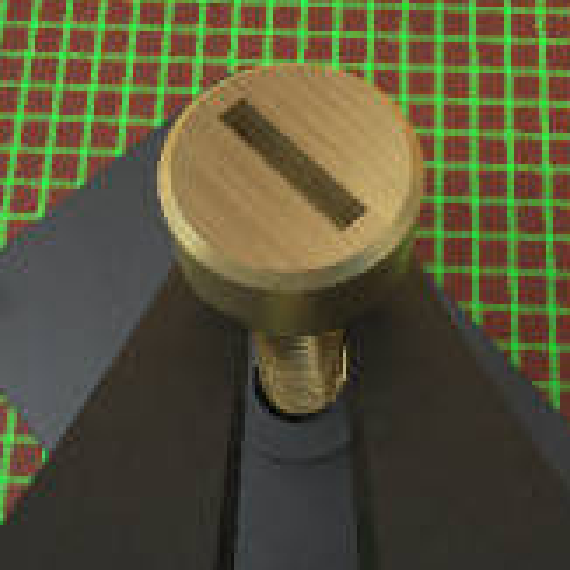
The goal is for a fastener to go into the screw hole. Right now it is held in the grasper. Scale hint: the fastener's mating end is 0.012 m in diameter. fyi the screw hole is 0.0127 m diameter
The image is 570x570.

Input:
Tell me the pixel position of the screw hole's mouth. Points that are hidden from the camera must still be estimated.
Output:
(296, 378)

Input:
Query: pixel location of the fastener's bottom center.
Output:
(302, 375)

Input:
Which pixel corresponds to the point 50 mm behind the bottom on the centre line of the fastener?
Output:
(292, 198)

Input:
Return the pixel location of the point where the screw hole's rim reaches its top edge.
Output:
(296, 335)

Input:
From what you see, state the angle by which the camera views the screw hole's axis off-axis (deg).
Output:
8°

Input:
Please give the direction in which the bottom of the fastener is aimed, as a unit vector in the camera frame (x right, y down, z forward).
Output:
[0.02, 0.47, 0.88]

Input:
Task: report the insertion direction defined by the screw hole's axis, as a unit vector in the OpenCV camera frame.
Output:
[0.02, 0.29, 0.96]

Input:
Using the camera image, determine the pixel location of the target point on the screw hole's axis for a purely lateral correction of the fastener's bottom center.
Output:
(295, 374)

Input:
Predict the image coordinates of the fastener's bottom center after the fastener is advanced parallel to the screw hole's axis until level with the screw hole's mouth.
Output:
(302, 379)

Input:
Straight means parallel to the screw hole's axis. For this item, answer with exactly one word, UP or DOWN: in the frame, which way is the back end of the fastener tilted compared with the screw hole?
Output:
UP

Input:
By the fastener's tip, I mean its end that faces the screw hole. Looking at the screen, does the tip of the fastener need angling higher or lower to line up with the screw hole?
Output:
Higher

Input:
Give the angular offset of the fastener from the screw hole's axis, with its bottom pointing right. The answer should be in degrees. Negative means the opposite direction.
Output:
0

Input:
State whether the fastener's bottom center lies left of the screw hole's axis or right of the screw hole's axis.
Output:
Right

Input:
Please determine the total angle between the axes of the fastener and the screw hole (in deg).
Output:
11°
